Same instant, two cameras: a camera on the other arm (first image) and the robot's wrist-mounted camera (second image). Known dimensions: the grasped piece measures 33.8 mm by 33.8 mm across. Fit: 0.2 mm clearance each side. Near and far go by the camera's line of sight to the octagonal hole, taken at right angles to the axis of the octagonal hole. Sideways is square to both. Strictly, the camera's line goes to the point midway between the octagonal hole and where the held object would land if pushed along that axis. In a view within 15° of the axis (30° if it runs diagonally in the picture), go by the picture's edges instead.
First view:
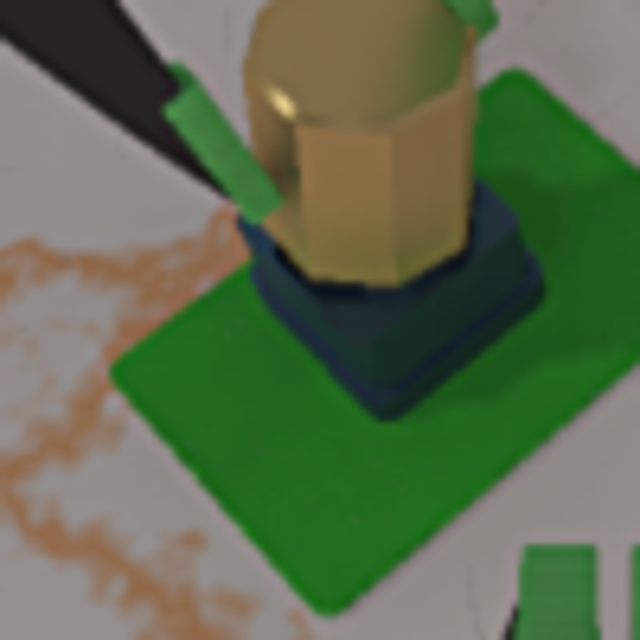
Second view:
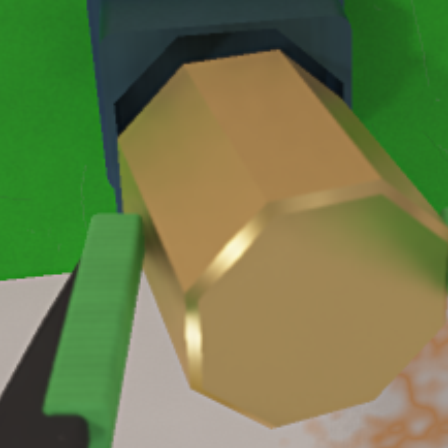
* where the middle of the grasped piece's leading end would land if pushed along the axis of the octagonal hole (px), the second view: [229, 139]
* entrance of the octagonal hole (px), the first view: [376, 220]
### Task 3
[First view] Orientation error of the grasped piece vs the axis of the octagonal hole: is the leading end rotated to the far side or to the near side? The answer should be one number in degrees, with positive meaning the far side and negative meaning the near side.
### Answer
-4
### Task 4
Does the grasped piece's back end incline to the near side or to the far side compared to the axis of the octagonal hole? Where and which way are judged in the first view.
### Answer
far side
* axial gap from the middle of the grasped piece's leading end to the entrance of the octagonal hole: 5.0 mm
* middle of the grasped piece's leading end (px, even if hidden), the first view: [370, 209]
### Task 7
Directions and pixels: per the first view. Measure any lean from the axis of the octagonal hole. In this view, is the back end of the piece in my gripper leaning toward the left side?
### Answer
No
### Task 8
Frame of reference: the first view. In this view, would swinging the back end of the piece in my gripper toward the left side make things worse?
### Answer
No
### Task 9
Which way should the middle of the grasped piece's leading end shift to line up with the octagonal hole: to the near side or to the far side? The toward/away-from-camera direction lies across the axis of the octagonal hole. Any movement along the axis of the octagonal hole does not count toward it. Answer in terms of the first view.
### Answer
far side
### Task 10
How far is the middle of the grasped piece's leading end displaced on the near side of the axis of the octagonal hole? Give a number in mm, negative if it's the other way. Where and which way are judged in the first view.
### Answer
1.0
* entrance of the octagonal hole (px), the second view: [232, 134]
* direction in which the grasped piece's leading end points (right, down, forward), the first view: [-0.11, 0.60, 0.79]
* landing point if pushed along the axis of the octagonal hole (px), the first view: [376, 225]
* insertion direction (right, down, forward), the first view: [0.04, 0.49, 0.87]
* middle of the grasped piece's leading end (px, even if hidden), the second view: [232, 156]
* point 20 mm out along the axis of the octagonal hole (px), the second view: [246, 206]
